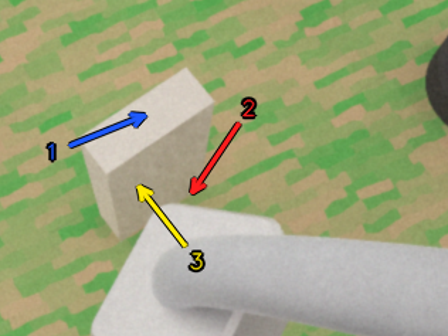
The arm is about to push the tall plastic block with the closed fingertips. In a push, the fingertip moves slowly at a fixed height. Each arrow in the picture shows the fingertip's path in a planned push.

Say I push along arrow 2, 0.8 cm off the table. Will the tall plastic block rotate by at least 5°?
Yes.

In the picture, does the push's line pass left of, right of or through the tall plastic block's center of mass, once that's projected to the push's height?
Right of it

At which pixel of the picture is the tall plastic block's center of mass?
(149, 166)

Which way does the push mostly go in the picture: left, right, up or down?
down
